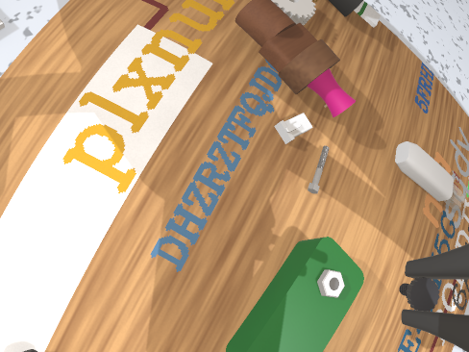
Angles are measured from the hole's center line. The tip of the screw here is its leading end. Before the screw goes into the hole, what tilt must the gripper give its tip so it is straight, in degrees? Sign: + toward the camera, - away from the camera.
+30°

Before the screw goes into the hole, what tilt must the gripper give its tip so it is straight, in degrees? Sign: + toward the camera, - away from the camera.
+30°

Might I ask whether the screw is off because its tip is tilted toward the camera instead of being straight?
No

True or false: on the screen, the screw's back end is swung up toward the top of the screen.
False

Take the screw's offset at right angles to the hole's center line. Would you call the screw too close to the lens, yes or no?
No

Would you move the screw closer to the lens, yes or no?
Yes

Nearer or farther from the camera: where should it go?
nearer
